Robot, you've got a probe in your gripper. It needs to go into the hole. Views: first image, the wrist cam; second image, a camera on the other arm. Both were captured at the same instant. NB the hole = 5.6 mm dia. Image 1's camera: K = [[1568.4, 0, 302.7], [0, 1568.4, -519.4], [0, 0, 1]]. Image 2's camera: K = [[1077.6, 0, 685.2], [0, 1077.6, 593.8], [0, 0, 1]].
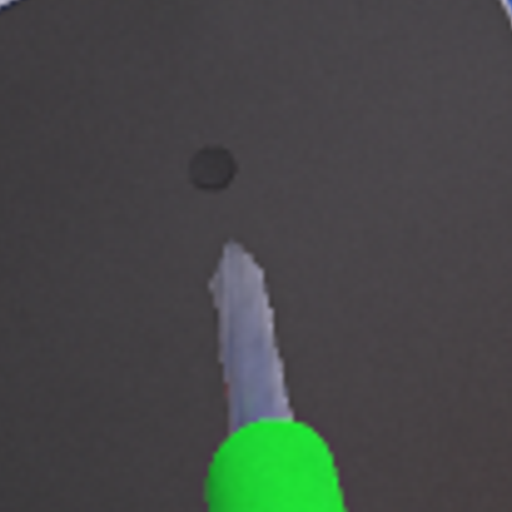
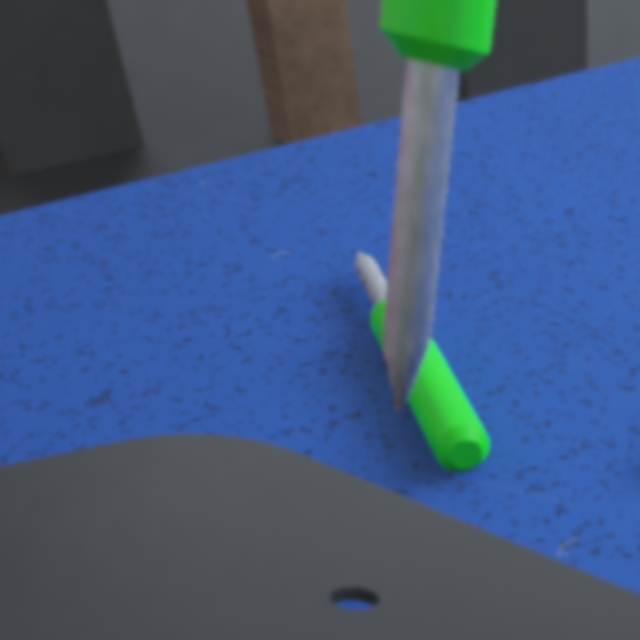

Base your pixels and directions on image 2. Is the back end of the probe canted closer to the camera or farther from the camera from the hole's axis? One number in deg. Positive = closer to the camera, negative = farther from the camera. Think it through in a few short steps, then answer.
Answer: If it were straight, the probe would be seen about 72° from end-on
It's seen about 72° from end-on
Its back end leans 72 - 72 = 0°
=> 0
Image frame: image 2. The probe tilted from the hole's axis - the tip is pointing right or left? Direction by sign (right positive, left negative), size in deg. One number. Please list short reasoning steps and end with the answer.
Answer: Tip at (399,409)
30 mm back along its center line: (428,115)
If it were straight, that would be at (423,115)
The difference has a component of 4.3 px right
At about 10.68 px/mm, that's 4.3 / 10.68 = 0.4 mm
Its back end leans asin(0.4 / 30) = 1° that way, so its tip points left
=> -1
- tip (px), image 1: (231,243)
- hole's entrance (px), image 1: (212,168)
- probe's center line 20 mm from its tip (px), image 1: (250,358)
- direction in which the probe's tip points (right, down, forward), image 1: [-0.13, -0.03, 0.99]
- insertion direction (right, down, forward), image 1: [-0.13, -0.04, 0.99]
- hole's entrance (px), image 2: (354,598)
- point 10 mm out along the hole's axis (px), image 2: (360,519)
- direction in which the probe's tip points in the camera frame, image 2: [-0.20, 0.89, 0.41]
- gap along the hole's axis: 23.0 mm
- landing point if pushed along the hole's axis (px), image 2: (384,595)
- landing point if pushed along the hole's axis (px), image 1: (214,139)
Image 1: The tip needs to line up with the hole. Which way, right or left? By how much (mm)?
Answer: 0.8 mm left
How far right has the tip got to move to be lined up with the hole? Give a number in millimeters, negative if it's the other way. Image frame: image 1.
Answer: -0.8
